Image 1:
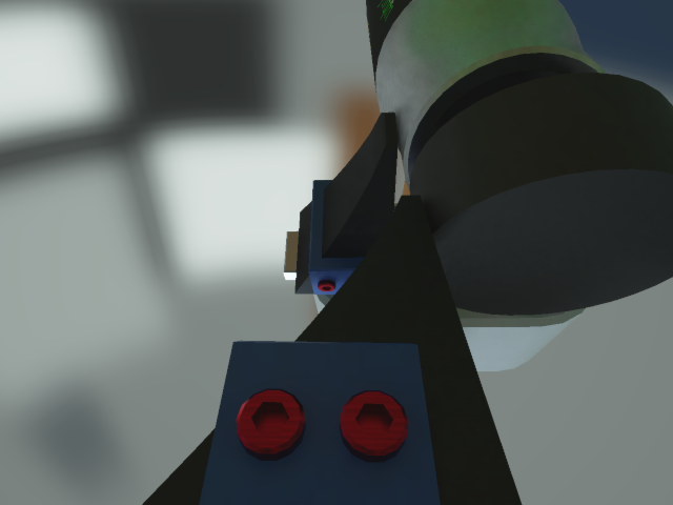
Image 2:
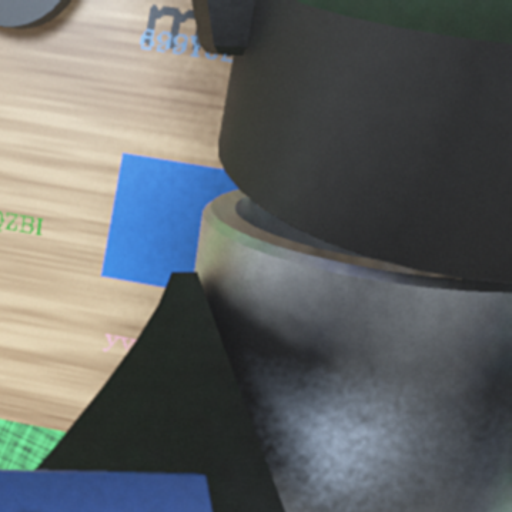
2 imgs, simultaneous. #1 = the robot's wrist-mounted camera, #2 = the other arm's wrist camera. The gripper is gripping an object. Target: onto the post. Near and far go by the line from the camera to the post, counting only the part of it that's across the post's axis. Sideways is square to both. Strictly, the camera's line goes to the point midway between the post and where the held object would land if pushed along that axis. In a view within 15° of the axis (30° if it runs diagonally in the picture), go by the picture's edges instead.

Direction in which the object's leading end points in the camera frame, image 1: [0.03, -0.86, 0.51]
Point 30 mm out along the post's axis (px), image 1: (561, 261)
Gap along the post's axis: 0.66 cm
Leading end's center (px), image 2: (423, 166)
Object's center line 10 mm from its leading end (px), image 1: (543, 218)

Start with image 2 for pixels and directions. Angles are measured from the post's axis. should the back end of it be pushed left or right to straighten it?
left
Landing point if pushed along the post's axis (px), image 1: (522, 157)

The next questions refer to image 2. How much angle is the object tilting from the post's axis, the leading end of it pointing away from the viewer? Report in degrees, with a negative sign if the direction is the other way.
14

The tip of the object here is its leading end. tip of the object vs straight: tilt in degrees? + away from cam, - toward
+14°
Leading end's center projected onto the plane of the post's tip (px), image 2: (407, 222)
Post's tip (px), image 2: (383, 220)

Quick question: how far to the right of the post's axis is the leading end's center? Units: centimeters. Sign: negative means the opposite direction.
0.26

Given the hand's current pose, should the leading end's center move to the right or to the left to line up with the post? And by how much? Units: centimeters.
0.26 cm left
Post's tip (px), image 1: (509, 156)
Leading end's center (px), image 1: (532, 175)
